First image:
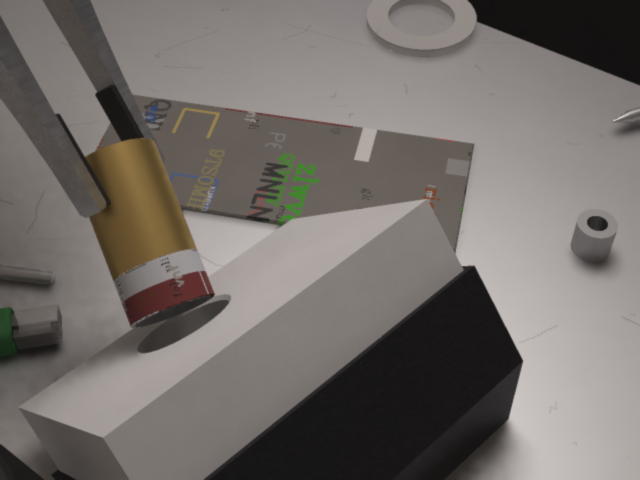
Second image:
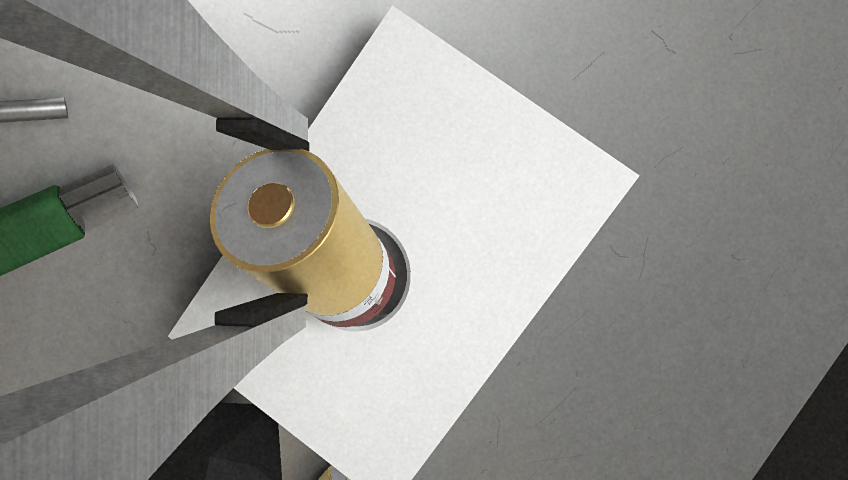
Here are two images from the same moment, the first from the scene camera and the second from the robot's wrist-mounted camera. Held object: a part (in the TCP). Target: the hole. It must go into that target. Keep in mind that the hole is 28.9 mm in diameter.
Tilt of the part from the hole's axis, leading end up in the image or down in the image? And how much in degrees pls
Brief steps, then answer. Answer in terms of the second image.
Leading end at (347, 279)
50 mm back along its center line: (272, 206)
If it were straight, that would be at (280, 302)
The difference has a component of 95.4 px up in the image
At about 5.34 px/mm, that's 95.4 / 5.34 = 17.9 mm
Its rear end leans asin(17.9 / 50) = 21° that way, so its leading end points down in the image
Answer: down, 21 degrees
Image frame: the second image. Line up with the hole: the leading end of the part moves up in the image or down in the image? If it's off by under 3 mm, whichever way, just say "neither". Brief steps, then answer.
Leading end at (347, 279), hole at (354, 274)
Gap along the axis ≈ 4.6 mm
Pushed straight in, it lands at (352, 277)
Its miss has a component of 3.3 px down in the image
Scale that way ≈ 3.65 px/mm
Offset = 3.3 / 3.65 = 0.9 mm
Answer: neither
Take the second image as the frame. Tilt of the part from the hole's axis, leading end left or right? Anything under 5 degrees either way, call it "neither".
neither
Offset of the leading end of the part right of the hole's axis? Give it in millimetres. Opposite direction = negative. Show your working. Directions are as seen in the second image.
Leading end at (347, 279), hole at (354, 274)
Gap along the axis ≈ 4.6 mm
Pushed straight in, it lands at (352, 277)
Its miss has a component of 2.1 px left
Scale that way ≈ 3.57 px/mm
Offset = 2.1 / 3.57 = 0.6 mm
Answer: -0.6
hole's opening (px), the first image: (184, 323)
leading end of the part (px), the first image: (173, 311)
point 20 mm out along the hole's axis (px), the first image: (149, 265)
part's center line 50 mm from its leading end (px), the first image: (113, 156)
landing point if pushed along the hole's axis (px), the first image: (181, 325)
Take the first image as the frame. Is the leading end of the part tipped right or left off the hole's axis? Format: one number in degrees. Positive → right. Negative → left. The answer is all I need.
-9
